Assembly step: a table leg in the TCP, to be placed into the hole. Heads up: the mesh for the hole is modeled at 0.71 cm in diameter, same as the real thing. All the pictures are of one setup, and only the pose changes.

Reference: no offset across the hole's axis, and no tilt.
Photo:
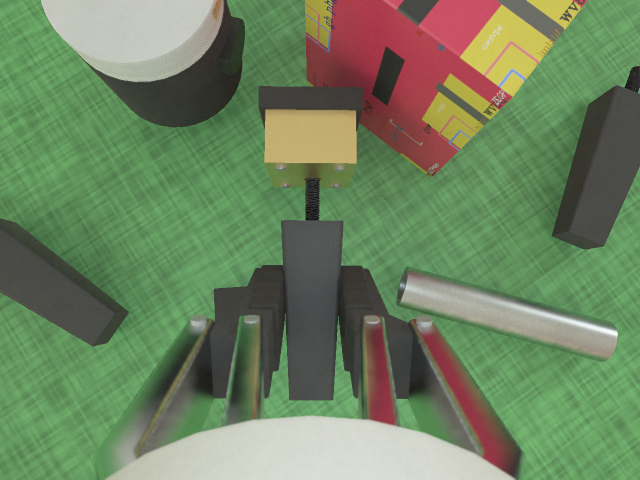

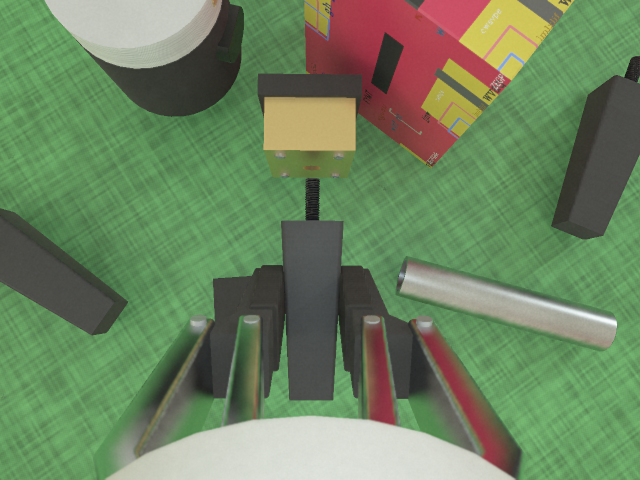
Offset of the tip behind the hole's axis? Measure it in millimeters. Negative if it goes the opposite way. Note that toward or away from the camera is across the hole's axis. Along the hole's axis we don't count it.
0.1
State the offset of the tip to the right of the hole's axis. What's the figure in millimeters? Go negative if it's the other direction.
0.4
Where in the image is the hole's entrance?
(311, 168)
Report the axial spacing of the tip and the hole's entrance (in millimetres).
4.5 mm

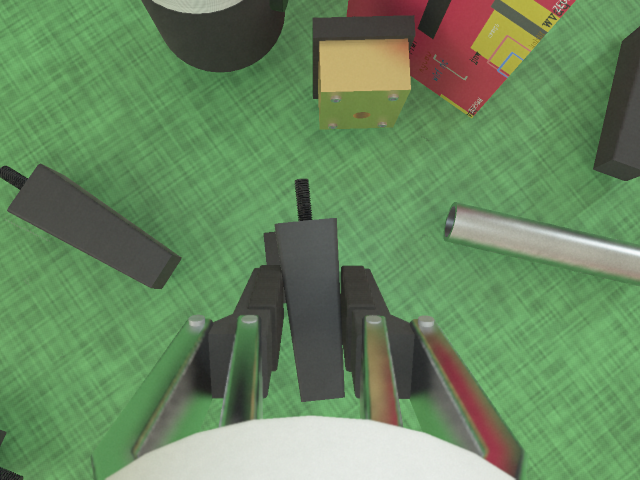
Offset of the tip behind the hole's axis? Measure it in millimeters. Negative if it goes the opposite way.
-1.2
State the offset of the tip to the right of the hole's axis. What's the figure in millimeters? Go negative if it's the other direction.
-25.0
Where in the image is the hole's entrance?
(361, 115)
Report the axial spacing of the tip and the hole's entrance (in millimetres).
25.9 mm

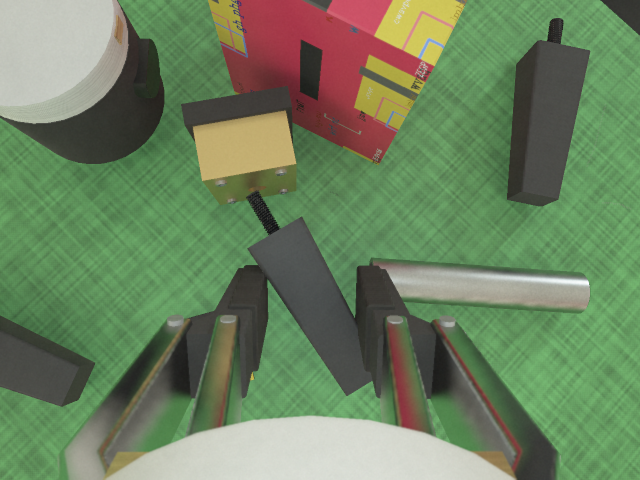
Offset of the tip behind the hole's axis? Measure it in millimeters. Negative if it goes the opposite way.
2.5
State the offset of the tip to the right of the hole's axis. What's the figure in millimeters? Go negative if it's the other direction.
-2.4
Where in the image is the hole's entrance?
(257, 188)
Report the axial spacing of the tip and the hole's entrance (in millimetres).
1.1 mm
